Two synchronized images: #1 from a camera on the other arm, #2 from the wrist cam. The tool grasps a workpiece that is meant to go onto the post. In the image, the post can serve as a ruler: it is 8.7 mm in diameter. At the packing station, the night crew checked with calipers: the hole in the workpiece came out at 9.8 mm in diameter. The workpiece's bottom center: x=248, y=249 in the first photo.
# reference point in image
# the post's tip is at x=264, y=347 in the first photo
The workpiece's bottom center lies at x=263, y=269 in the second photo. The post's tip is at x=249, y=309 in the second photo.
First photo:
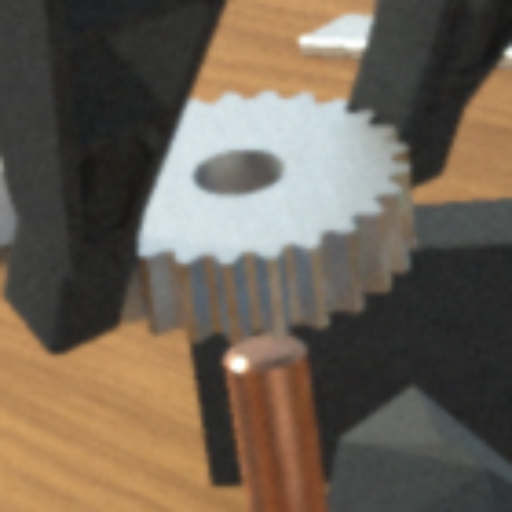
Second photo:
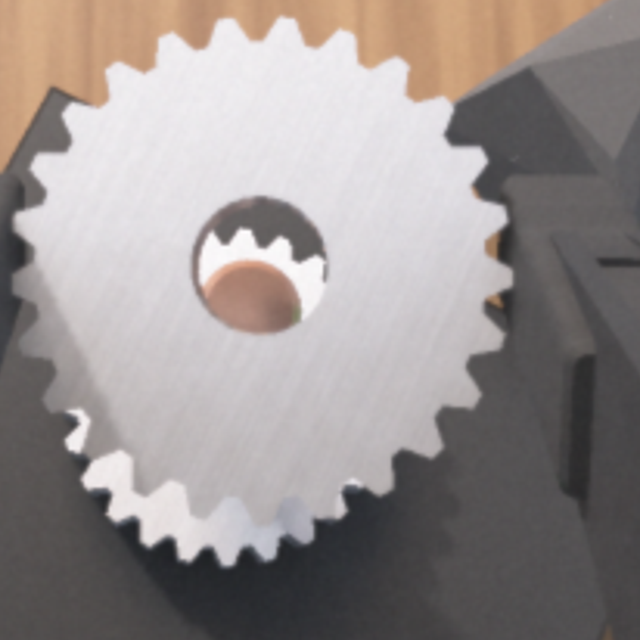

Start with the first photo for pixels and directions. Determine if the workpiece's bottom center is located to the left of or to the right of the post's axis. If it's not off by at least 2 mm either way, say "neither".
neither
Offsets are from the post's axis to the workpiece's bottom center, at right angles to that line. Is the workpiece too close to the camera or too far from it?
Too far
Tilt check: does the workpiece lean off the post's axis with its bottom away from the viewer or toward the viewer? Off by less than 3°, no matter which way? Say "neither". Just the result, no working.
Away
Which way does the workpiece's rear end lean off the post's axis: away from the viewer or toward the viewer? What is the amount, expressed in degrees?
10.6° toward
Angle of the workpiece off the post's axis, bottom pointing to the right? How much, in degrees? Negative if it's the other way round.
-1.1
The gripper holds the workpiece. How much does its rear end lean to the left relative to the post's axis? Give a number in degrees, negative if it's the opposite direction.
-1.1
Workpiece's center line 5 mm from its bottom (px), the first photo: x=243, y=208
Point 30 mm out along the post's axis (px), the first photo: x=226, y=80
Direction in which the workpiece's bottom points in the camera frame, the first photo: [0.11, 0.90, 0.42]
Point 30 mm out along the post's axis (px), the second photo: x=271, y=231
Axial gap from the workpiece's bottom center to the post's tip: 10.8 mm
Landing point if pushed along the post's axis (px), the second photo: x=256, y=294
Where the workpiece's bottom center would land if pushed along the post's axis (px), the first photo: x=261, y=343
